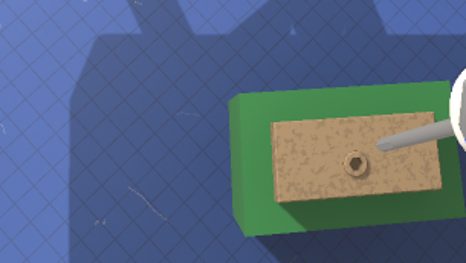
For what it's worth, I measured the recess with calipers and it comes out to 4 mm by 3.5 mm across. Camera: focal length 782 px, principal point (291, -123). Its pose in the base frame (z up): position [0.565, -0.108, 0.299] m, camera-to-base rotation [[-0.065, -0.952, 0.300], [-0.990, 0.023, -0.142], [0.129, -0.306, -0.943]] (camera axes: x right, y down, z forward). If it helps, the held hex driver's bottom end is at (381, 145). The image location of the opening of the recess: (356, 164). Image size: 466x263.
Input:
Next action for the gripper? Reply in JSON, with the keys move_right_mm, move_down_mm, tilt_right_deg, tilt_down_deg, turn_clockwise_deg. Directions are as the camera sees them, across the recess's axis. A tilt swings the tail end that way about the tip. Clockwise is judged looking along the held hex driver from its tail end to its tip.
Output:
{"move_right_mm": 1.0, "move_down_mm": 5.5, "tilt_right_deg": -6, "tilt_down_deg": 6, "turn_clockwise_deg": -4}

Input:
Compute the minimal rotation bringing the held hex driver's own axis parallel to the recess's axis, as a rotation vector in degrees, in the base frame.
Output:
[-7, -5, 0]

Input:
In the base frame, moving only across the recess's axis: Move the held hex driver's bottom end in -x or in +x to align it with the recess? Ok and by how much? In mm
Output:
-x, 5.5 mm

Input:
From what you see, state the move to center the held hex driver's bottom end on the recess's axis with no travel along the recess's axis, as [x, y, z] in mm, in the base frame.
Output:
[-5.5, -0.6, 0.0]

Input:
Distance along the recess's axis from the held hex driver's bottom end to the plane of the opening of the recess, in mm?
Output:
Can't tell exactly from nearly end-on: roughly 22 to 46 mm. A look from the side would settle it.

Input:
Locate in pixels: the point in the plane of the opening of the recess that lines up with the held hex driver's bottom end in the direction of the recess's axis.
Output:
(352, 143)

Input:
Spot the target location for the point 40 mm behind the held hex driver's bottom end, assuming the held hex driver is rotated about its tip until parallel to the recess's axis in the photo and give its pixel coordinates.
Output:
(431, 149)
